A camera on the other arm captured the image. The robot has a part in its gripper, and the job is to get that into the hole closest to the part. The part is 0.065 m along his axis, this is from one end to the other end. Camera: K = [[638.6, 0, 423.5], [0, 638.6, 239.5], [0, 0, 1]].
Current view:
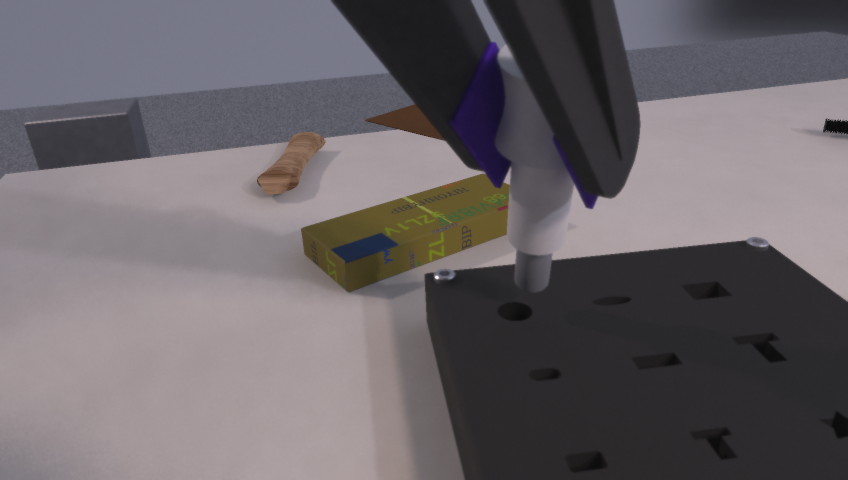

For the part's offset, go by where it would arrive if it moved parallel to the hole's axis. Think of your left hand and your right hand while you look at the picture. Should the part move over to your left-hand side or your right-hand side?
It should move over to the left-hand side.
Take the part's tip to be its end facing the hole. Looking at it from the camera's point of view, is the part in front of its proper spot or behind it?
behind
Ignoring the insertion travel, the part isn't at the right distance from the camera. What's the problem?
It's too far from the camera.
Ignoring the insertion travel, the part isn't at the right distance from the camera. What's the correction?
Bring it closer to the camera.
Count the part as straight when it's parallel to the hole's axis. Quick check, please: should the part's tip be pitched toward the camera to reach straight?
Yes
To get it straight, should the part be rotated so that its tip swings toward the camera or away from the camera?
Toward the camera
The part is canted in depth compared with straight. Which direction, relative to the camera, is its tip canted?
Away from the camera
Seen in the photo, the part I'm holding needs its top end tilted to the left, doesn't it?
Yes
